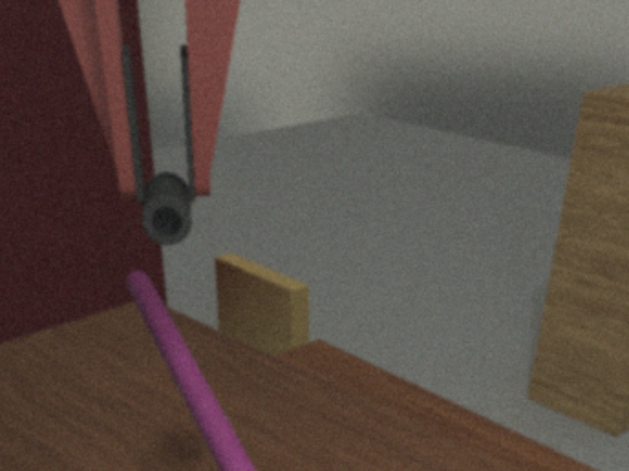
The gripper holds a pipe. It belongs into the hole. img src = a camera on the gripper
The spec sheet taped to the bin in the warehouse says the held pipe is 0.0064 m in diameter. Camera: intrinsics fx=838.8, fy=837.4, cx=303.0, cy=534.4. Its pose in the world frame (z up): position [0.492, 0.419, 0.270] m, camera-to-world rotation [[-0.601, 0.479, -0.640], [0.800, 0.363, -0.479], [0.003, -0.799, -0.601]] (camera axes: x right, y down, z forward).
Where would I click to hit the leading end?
(137, 281)

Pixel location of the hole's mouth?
(166, 221)

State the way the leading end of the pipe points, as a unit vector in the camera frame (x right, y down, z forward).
[-0.36, -0.63, 0.69]

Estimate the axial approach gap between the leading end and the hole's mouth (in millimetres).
17.3

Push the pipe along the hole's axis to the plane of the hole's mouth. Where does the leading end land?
(139, 258)

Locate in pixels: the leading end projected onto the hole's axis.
(166, 243)

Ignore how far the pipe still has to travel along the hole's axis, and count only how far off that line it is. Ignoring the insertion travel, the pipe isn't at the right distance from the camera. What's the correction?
Bring it closer to the camera.

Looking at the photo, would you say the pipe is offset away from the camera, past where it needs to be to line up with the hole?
Yes

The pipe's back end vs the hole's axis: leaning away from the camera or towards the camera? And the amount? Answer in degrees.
1° away

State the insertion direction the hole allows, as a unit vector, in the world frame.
[-0.72, -0.69, 0.04]

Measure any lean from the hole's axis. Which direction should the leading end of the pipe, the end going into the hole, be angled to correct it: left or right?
right

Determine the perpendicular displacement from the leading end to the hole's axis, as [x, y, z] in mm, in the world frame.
[-5.7, 6.5, 10.2]

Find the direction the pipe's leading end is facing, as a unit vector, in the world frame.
[-0.53, -0.85, 0.09]
